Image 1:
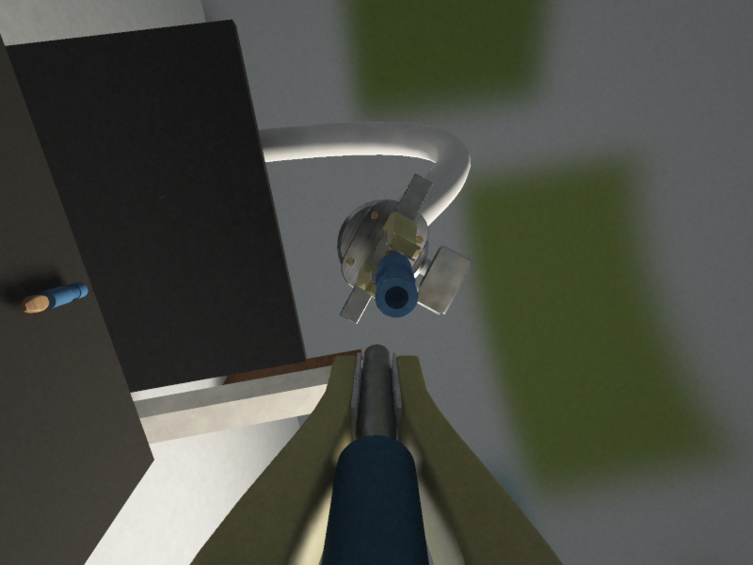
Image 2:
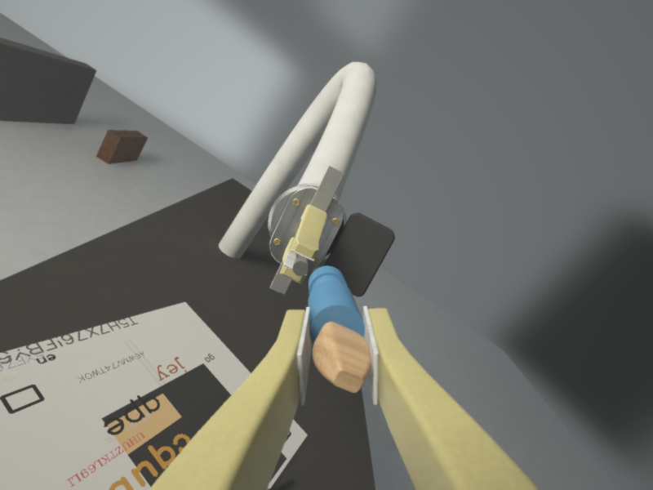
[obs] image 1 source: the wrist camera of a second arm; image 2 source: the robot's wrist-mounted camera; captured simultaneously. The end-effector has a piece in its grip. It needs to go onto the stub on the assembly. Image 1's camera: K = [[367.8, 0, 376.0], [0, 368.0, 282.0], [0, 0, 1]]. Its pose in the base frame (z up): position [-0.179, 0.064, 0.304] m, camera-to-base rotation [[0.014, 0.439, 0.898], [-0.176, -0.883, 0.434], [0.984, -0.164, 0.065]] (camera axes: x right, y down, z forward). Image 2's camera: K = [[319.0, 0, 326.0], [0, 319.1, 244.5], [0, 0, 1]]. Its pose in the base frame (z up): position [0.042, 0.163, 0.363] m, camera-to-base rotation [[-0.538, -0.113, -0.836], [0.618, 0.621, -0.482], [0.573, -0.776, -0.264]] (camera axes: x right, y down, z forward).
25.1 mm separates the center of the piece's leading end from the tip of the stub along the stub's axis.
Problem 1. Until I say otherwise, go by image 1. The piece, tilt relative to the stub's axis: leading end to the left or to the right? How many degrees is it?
left, 2°
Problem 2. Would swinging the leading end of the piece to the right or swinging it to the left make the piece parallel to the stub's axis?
right
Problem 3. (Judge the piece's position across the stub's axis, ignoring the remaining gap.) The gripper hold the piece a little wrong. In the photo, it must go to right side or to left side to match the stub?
Left side
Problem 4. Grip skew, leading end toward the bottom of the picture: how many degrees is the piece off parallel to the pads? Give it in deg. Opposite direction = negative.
5
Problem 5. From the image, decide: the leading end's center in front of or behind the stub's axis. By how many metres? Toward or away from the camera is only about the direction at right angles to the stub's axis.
in front, 0.0095 m
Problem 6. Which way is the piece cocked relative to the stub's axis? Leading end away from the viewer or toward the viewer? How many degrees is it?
away, 2°
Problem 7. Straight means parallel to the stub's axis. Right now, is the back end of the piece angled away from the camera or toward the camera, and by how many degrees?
Toward the camera, 2 degrees
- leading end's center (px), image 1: (396, 297)
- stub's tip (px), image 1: (376, 357)
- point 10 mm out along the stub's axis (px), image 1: (376, 343)
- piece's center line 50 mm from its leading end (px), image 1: (394, 265)
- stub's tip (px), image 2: (300, 268)
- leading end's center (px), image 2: (326, 283)
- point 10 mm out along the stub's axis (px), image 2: (299, 275)
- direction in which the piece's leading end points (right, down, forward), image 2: [-0.07, -0.21, 0.97]
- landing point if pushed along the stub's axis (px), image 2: (325, 265)
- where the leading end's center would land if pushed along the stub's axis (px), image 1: (401, 322)
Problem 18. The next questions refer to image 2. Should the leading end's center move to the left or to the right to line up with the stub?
left
